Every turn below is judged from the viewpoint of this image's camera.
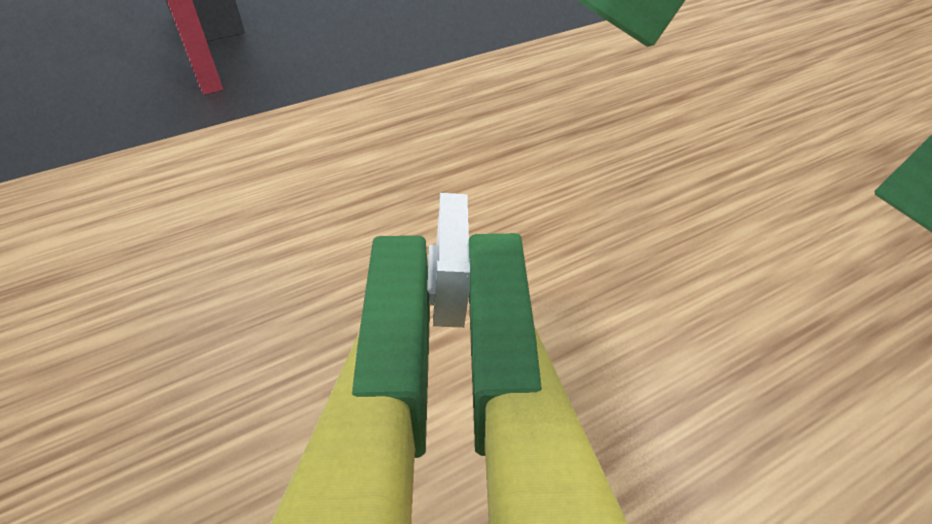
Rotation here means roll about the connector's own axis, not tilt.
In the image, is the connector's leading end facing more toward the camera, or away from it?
away

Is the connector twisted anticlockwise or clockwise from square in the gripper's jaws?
clockwise

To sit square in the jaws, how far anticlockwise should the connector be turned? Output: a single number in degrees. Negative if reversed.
6
